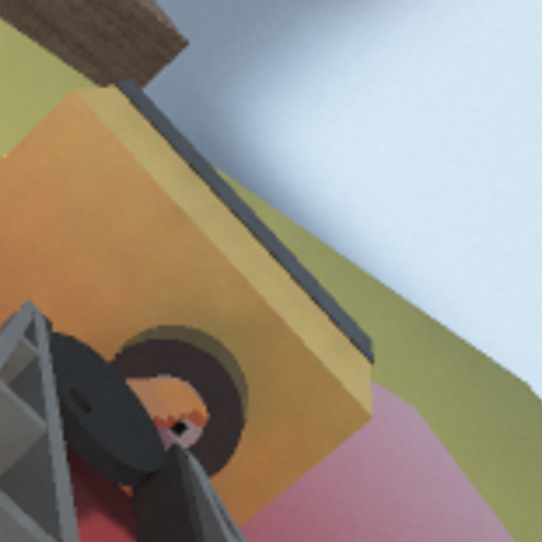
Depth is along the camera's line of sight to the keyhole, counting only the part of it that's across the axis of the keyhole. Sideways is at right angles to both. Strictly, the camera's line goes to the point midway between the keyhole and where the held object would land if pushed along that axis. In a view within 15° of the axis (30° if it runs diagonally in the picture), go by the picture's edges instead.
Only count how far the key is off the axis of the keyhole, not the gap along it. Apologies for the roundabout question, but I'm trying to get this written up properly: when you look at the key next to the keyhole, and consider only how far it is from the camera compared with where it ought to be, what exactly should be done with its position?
Move it farther from the camera
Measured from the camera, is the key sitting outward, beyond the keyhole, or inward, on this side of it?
Inward
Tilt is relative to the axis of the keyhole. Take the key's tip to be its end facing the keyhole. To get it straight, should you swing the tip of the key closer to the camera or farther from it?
closer
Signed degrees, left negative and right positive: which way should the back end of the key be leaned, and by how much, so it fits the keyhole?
+19°
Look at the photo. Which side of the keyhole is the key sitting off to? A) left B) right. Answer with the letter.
B
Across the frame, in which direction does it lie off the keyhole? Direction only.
right
